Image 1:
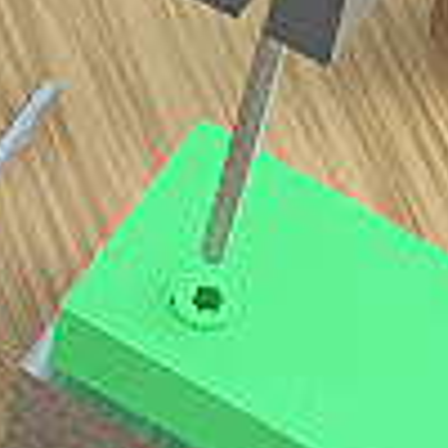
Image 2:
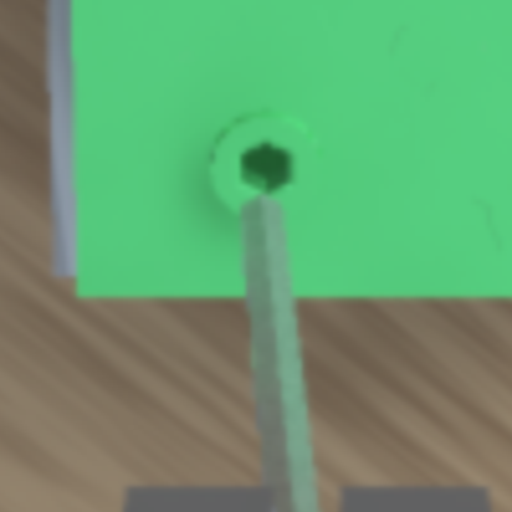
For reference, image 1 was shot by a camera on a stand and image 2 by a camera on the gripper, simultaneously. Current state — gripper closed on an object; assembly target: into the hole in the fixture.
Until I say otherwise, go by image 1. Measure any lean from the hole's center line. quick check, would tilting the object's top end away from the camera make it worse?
no
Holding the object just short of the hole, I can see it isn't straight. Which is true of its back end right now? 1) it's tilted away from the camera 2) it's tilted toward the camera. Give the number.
2
